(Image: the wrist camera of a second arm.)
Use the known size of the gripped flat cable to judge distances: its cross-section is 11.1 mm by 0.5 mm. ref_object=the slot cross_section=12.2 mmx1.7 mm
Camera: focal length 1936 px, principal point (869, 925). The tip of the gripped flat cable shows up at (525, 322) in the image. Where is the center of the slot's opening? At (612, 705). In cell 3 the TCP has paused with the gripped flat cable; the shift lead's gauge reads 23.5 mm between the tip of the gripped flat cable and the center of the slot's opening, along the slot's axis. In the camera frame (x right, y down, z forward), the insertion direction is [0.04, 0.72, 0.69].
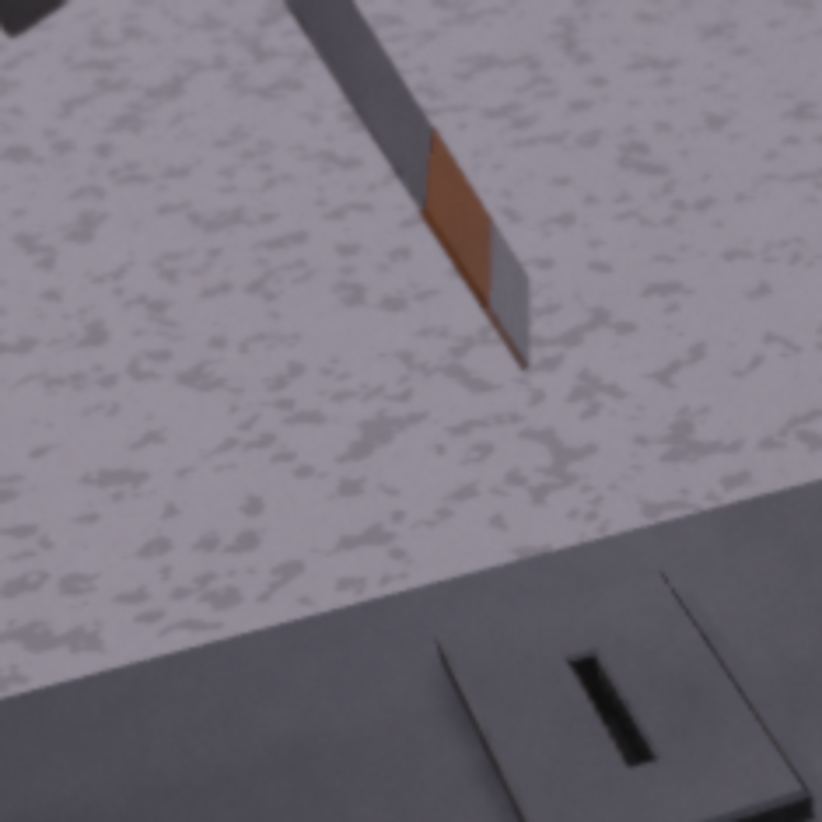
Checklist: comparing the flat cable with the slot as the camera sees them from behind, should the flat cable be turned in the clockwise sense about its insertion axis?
No
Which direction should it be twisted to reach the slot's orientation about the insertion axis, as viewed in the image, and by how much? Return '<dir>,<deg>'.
counterclockwise,17
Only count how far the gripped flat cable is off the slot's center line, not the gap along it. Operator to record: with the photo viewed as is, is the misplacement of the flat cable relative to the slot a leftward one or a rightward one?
Leftward
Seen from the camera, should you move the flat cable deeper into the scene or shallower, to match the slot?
Shallower
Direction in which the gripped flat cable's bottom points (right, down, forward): [0.41, 0.62, 0.66]
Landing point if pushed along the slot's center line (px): (584, 660)
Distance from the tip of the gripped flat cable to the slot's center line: 5.4 mm
